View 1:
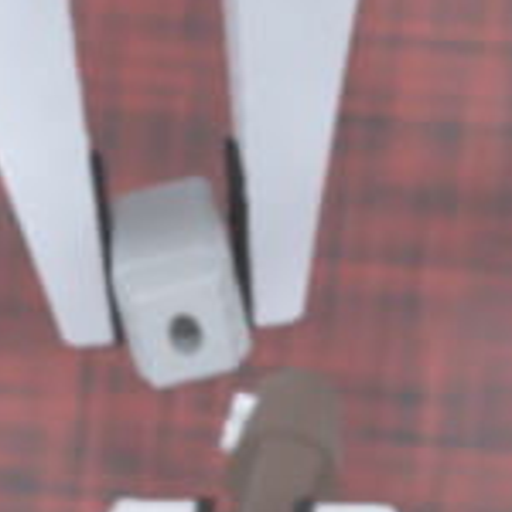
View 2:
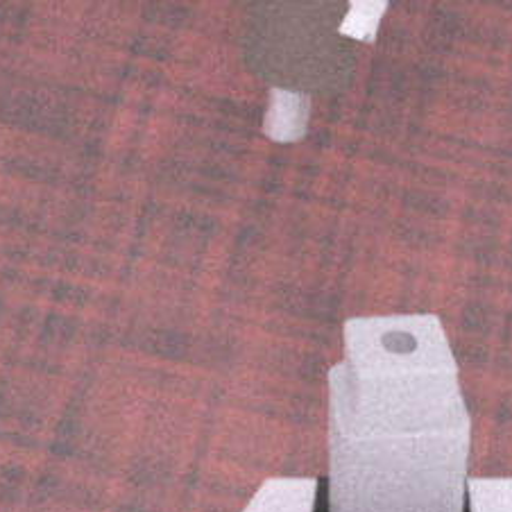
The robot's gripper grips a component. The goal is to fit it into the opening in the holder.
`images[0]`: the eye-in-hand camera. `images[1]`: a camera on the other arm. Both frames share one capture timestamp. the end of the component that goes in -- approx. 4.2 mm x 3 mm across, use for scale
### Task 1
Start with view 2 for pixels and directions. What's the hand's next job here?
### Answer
Tilt the component's rear end 11 degrees left, pivoting on its tip. Roll it 30 degrees counterclockwise, as seen from its rear end. Shift the component 0.95 cm right. Then slide it straight in.

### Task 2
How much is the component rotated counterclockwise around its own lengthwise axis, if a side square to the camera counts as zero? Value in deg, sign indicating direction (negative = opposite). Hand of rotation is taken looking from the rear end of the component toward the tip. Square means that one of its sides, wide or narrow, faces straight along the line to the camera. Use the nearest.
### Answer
-22
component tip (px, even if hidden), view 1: (301, 391)
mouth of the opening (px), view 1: (185, 334)
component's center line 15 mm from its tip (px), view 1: (285, 463)
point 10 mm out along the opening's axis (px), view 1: (190, 372)
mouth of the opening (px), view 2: (399, 342)
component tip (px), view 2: (284, 132)
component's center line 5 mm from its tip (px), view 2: (294, 66)
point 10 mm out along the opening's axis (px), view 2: (402, 236)
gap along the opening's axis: 1.86 cm
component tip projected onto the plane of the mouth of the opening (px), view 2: (292, 342)
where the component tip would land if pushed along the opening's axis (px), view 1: (280, 319)

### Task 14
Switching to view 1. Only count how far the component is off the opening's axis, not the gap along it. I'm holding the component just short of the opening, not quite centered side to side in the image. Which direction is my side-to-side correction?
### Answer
Leftward.

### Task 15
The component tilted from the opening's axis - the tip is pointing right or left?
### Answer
right

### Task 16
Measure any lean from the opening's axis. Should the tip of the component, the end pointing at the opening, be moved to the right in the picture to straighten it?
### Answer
No
